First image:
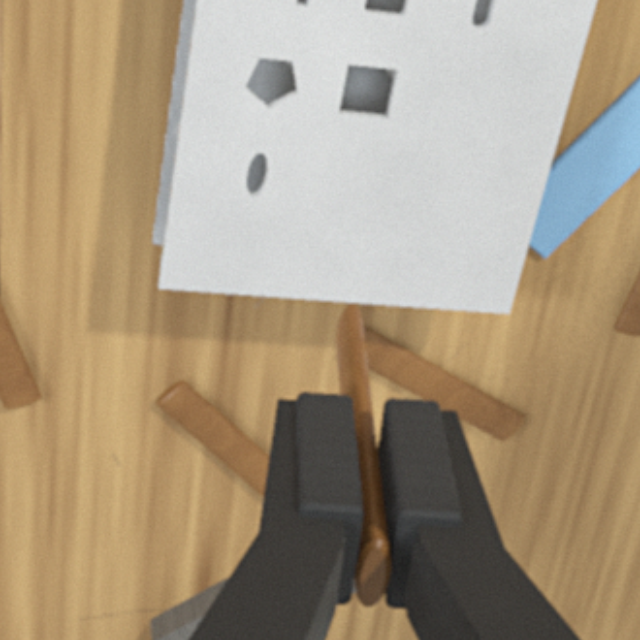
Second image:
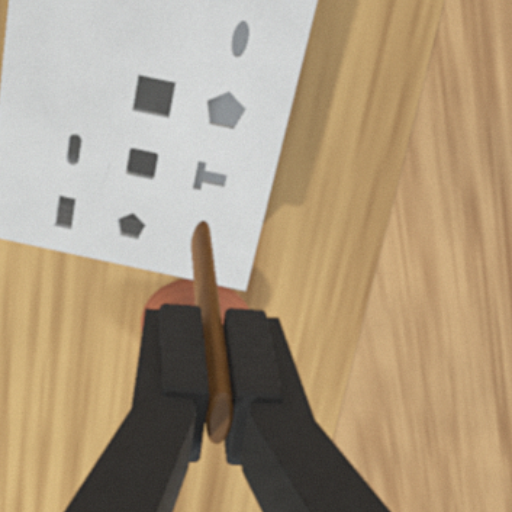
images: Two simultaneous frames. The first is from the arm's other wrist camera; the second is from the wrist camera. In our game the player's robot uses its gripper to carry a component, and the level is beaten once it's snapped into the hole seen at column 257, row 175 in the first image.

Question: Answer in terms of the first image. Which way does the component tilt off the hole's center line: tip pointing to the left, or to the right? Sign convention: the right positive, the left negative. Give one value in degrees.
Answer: 7.4

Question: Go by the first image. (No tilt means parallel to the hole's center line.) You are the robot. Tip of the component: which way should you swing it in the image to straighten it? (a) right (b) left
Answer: b

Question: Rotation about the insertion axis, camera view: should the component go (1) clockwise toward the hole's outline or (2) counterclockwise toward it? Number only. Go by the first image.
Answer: 1

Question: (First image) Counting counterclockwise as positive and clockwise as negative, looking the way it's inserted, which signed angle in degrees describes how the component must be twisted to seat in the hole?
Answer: -4.6°

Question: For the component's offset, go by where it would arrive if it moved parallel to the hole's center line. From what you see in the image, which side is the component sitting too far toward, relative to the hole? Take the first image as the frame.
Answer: The right

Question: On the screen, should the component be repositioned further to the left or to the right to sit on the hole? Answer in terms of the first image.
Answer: It should be repositioned further to the left.

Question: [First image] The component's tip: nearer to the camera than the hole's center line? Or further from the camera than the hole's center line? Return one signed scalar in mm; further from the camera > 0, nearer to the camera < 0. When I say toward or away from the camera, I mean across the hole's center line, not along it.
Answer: -13.3

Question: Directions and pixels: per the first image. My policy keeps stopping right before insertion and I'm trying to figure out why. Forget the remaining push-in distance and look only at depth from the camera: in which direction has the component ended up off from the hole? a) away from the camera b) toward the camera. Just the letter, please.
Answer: b

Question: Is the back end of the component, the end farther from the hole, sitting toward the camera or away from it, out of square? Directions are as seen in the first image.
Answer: Toward the camera

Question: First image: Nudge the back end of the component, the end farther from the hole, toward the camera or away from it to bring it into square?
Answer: Away from it
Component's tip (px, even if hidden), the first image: (349, 331)
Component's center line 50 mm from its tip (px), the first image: (370, 555)
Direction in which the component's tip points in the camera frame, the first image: [0.01, -0.47, 0.88]
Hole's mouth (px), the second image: (240, 39)
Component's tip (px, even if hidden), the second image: (200, 240)
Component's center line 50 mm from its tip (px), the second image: (218, 405)
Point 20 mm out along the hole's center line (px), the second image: (235, 61)
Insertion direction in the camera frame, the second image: [0.15, -0.45, 0.88]
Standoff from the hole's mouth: 87.9 mm
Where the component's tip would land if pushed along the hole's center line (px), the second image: (230, 91)
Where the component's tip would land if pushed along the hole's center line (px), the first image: (266, 109)

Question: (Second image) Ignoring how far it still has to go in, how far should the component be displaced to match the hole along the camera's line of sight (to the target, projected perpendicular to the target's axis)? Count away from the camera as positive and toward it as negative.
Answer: -14.6 mm

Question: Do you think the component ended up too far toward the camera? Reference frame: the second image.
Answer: No
